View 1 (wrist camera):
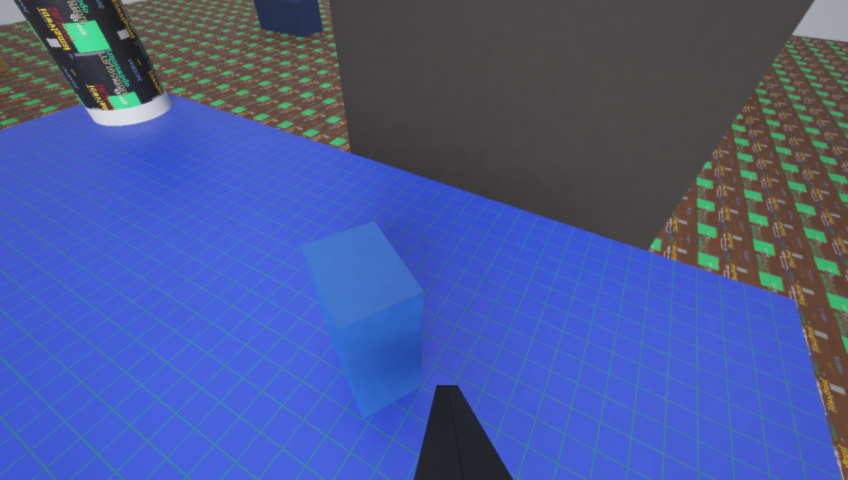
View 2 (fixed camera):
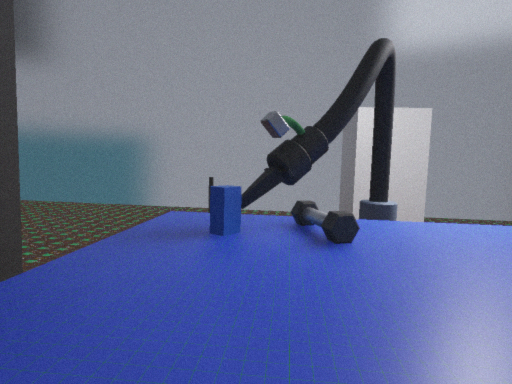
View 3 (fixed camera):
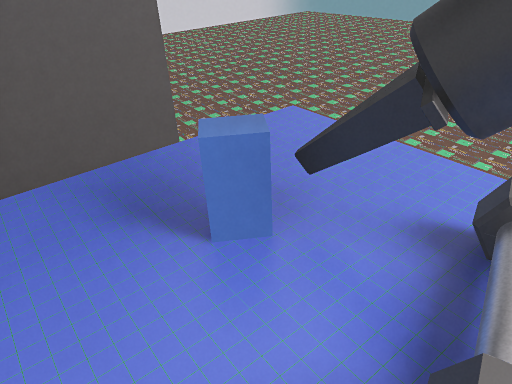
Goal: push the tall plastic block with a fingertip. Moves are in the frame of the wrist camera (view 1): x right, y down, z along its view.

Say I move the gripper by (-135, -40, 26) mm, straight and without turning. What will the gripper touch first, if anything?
The tall plastic block

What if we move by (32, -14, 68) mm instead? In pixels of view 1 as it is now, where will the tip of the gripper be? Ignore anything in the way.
(498, 321)

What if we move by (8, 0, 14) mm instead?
(464, 389)
